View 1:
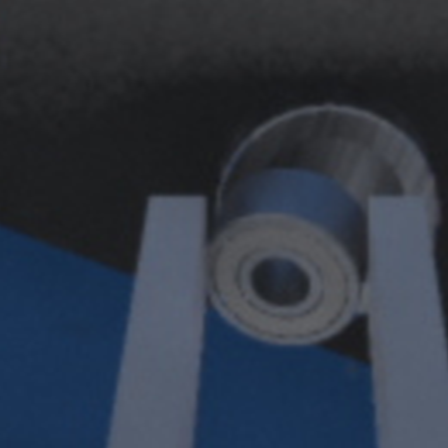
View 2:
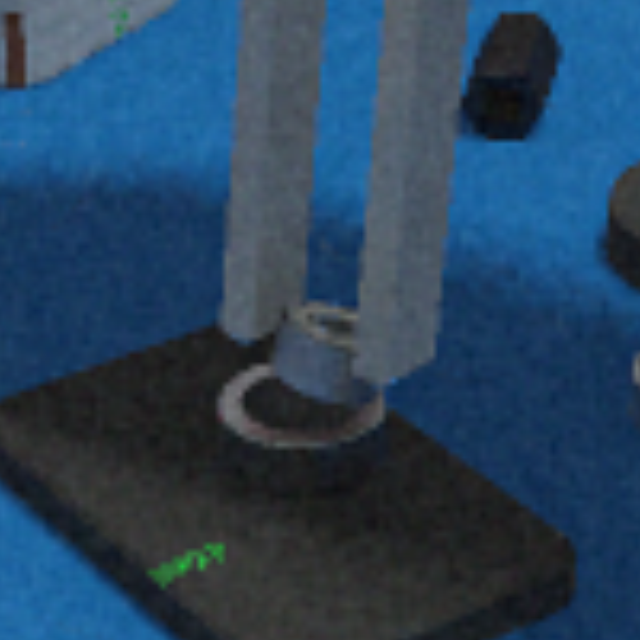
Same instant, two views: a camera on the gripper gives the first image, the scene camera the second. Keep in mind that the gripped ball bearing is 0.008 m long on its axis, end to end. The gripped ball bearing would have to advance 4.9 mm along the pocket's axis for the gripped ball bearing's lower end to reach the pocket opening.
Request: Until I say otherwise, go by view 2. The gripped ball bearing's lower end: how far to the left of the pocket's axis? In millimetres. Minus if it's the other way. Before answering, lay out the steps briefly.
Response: Leading end at (323, 377), pocket at (302, 400)
Gap along the axis ≈ 4.9 mm
Pushed straight in, it lands at (323, 407)
Its miss has a component of 21.4 px right
Scale that way ≈ 7.11 px/mm
Offset = 21.4 / 7.11 = 3.0 mm
Answer: -3.0
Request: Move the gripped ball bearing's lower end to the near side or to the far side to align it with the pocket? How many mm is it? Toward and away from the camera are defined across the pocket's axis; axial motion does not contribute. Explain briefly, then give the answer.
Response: View 2: leading end at (323, 377), pocket at (302, 400)
View 1: leading end at (294, 233), pocket at (327, 215)
Let g be the gap along the axis, d the offset away from view 2's camera, and s the offset to the right in view 2
s ≈ 3.0 mm
In view 2 it looks 3.2 mm out along the axis: 0.86 g + 0.51 d = 3.2
In view 1 it looks 1.6 mm out along the axis: 0.36 g + 0.8 d + 0.48 s = 1.6
Solving: g = 4.9 mm, d = -2.0 mm
Answer: Far side, 2.0 mm
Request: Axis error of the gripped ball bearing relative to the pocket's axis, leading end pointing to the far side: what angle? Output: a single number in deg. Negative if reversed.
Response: -8
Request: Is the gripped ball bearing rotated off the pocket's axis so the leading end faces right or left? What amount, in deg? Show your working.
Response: Leading end at (323, 377)
10 mm back along its center line: (346, 312)
If it were straight, that would be at (323, 314)
The difference has a component of 22.7 px right
At about 7.26 px/mm, that's 22.7 / 7.26 = 3.1 mm
Its tail end leans asin(3.1 / 10) = 18° that way, so its leading end points left
Answer: Left, 18°
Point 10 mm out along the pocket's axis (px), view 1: (329, 251)
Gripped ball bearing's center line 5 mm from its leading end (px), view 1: (285, 264)
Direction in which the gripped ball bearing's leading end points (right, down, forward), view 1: [0.17, -0.40, 0.90]
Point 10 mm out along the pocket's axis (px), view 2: (302, 338)
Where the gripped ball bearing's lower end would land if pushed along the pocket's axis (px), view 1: (294, 216)
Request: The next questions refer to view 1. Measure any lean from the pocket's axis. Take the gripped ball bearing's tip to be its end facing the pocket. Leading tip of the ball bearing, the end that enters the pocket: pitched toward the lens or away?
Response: Toward the lens
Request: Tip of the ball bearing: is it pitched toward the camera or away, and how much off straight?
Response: Toward, 17°
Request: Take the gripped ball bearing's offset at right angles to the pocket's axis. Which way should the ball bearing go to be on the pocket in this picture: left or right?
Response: right
